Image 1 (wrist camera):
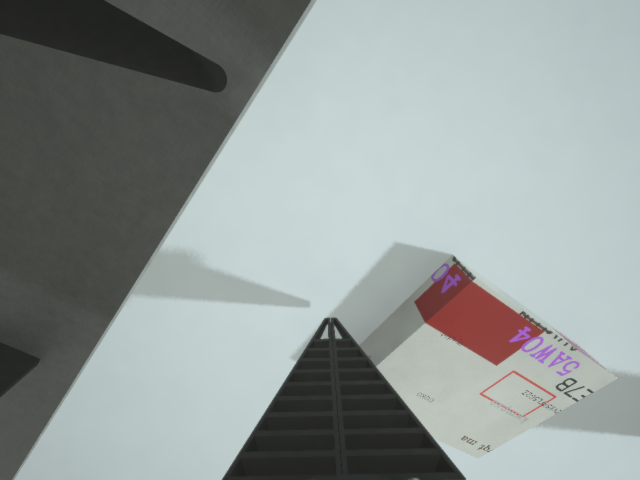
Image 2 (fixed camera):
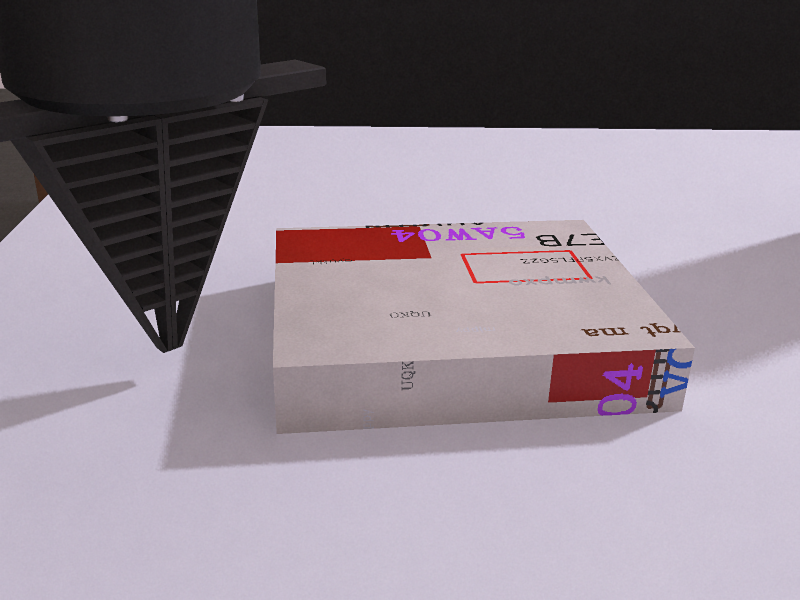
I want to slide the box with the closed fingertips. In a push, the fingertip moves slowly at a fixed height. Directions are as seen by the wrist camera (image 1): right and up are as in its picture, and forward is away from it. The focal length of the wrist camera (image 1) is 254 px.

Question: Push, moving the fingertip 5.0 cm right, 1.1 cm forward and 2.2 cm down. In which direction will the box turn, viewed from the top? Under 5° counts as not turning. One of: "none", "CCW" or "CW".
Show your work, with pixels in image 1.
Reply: The push goes from (330, 320) to (410, 350).
In image 1, it goes mostly right.
The center of mass is at (467, 371).
The push's line passes through the center of mass.
Pushing right, through the center of mass, slides it with almost no turn.
Answer: none
